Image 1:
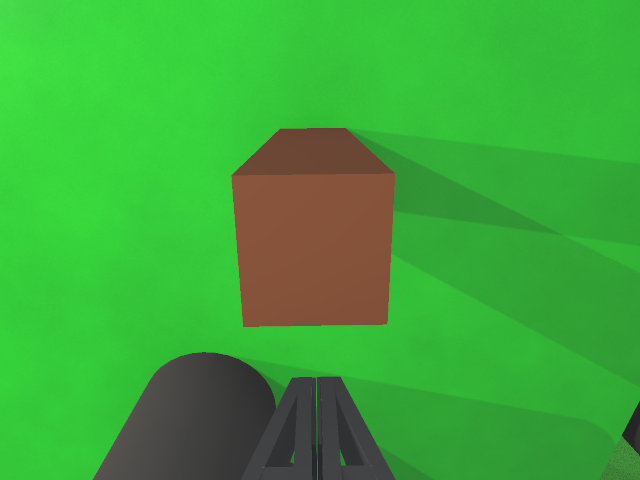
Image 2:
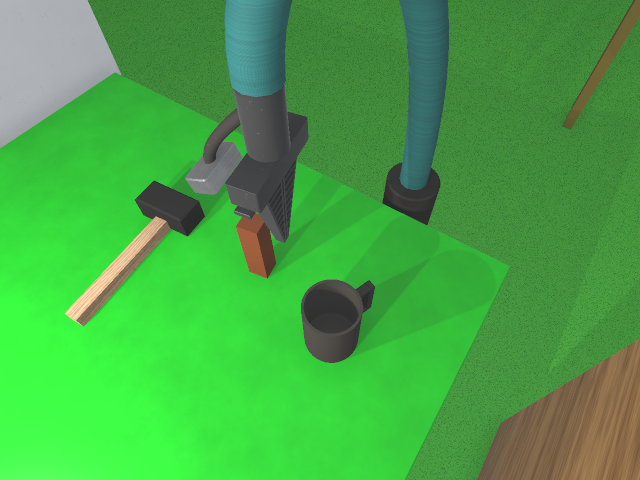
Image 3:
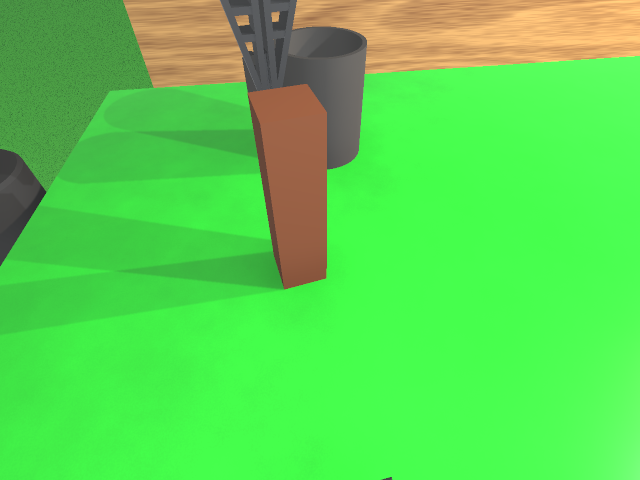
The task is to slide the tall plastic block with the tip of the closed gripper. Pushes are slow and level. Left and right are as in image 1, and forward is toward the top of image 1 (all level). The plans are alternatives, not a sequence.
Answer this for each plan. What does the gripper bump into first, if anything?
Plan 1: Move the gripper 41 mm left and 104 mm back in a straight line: Nothing
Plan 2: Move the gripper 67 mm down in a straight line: Nothing
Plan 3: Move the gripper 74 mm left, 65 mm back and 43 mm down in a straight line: The mug
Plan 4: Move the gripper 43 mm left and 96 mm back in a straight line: Nothing
